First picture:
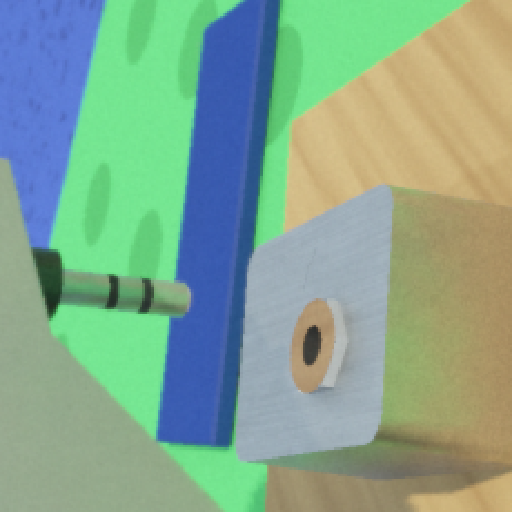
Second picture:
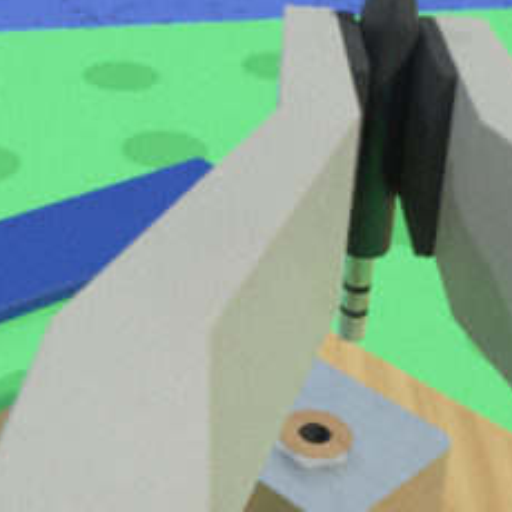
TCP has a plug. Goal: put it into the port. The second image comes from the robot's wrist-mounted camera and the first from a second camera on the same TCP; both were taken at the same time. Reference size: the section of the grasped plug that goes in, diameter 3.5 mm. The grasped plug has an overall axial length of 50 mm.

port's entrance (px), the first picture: (311, 345)
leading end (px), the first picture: (186, 300)
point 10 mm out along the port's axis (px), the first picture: (220, 331)
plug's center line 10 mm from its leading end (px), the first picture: (90, 289)
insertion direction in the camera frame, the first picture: [0.97, 0.14, 0.19]
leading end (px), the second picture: (350, 337)
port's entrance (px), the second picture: (314, 433)
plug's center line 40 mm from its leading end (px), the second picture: (385, 48)
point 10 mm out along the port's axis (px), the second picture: (321, 367)
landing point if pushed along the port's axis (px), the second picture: (339, 435)
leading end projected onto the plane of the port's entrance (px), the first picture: (323, 322)
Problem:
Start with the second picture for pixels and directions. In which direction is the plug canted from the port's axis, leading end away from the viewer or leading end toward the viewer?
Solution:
away
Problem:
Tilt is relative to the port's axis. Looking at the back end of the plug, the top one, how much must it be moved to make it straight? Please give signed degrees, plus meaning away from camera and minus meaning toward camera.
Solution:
+4°
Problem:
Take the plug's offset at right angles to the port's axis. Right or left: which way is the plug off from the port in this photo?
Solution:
It's off to the right.
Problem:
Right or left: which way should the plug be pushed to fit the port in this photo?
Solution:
It should be pushed to the left.
